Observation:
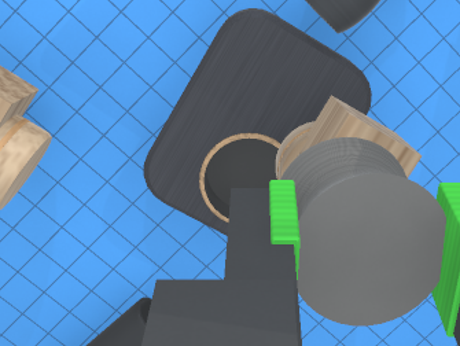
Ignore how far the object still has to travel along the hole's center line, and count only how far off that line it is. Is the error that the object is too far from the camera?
No
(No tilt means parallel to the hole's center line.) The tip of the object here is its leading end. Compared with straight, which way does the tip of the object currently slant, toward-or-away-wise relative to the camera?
Toward the camera
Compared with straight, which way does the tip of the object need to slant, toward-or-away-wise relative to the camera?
Away from the camera
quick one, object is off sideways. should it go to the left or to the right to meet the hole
to the left
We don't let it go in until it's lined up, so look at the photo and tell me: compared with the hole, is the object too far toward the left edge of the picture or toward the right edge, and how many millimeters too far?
Toward the right edge, 23 mm
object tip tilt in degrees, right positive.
-5
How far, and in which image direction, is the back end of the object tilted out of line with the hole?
5° to the right
